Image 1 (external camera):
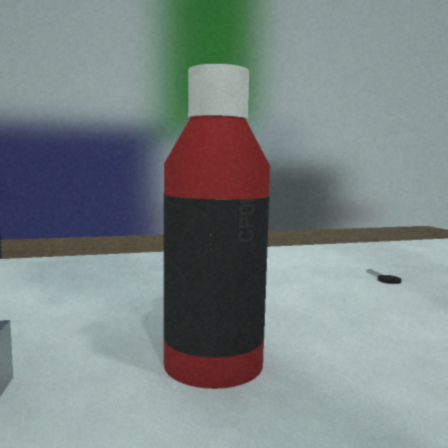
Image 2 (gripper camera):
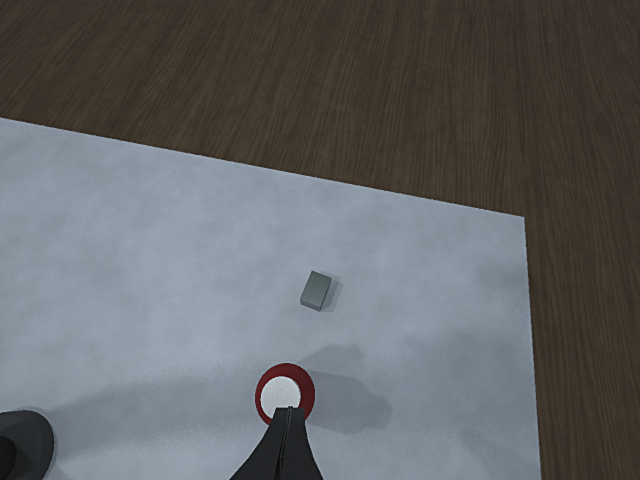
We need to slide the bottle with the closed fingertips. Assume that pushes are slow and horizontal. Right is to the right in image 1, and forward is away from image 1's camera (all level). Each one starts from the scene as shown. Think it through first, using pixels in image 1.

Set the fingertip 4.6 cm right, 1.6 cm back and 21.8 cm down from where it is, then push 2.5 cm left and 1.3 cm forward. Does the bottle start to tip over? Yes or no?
Center of mass: (215, 245)
Path: (298, 345) to (246, 334)
The push is 1.1 cm up, and the edge of the base is 2.5 cm past the center of mass.
Tipping takes table friction over about 2.3, and most tables have less.
Answer: No

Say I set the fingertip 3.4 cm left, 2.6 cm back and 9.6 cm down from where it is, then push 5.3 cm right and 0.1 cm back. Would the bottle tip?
Center of mass: (215, 245)
Path: (132, 85) to (254, 88)
The push is 13.4 cm up, and the edge of the base is 2.5 cm past the center of mass.
Tipping takes table friction over about 0.2, and most tables have more.
Answer: Yes

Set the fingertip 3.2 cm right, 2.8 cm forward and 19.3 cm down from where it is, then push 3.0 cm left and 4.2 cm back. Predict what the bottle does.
Center of mass: (215, 245)
Path: (264, 273) to (213, 294)
The push is 3.7 cm up, and the edge of the base is 2.5 cm past the center of mass.
Tipping takes table friction over about 0.7, and most tables have less.
Answer: It slides along, and stays upright.
